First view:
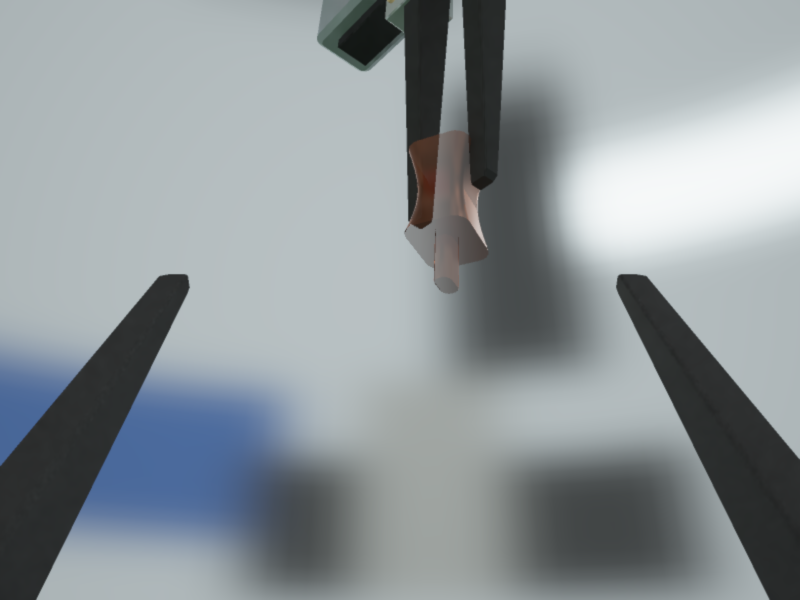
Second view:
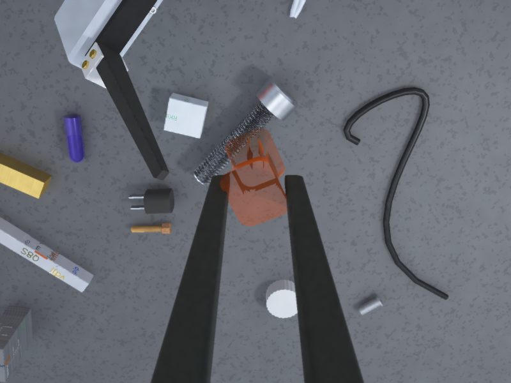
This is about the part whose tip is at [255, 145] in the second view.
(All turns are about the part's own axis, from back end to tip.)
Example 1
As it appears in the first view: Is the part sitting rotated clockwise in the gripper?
yes
